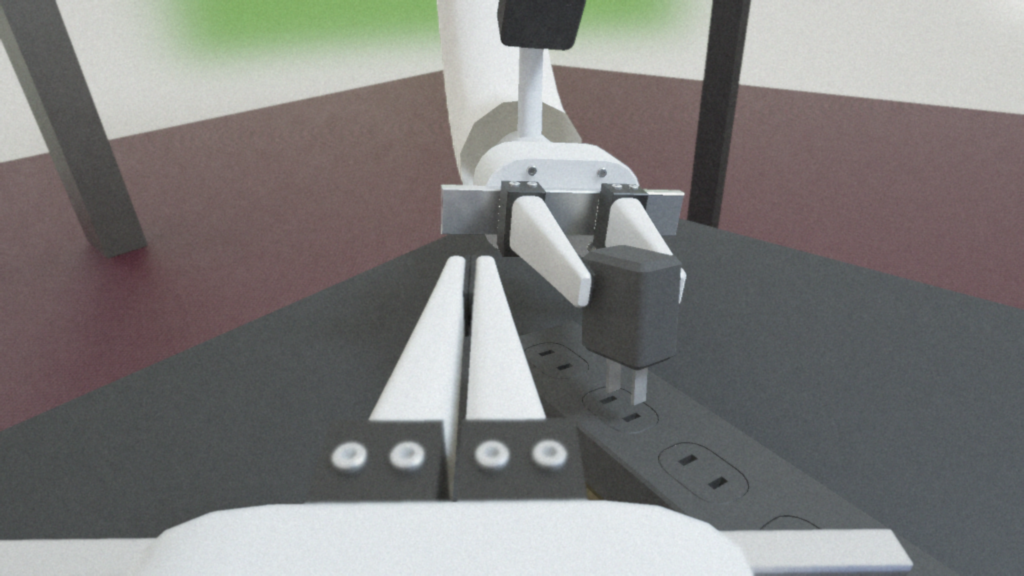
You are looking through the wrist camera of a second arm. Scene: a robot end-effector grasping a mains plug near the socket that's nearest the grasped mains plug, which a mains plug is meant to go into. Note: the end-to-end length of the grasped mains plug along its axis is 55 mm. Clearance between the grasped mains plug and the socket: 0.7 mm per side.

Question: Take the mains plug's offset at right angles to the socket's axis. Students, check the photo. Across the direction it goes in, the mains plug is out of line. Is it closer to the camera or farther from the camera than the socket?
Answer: Closer
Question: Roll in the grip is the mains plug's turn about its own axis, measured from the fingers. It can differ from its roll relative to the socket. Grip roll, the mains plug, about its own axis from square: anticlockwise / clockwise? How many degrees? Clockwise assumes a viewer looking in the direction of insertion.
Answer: anticlockwise, 25°
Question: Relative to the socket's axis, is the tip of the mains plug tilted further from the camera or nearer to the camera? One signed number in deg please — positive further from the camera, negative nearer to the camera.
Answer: -7
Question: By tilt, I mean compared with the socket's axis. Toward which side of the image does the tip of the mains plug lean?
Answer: Right
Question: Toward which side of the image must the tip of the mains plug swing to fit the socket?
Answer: Left
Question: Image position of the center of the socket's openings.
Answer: (619, 408)
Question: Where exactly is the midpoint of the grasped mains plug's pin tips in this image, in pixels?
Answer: (625, 397)
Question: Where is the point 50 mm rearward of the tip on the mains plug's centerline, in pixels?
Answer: (631, 266)
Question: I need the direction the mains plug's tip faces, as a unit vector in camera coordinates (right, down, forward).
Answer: [0.02, 0.96, 0.28]
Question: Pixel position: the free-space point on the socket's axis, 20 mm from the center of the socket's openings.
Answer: (628, 364)
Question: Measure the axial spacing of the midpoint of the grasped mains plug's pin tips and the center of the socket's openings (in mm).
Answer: 8.9 mm
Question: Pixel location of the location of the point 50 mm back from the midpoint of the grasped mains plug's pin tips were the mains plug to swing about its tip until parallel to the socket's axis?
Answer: (648, 274)
